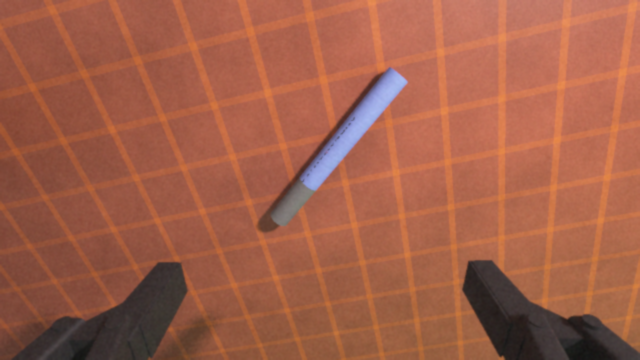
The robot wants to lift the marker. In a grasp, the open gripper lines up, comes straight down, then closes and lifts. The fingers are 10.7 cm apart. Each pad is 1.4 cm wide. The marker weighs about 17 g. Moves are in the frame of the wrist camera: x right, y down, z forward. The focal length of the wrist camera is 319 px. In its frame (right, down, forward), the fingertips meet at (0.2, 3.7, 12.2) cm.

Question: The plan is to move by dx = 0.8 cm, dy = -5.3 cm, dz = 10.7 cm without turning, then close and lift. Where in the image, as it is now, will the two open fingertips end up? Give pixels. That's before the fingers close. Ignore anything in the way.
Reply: (258, 157) and (407, 156)

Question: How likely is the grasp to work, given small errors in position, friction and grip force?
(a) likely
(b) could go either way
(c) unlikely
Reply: c
